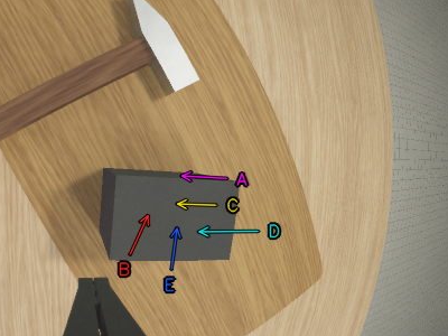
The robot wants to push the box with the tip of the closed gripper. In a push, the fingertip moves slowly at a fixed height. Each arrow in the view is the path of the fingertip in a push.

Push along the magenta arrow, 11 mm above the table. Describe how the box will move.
It slides, and turns counterclockwise by about 15° (seen from above).
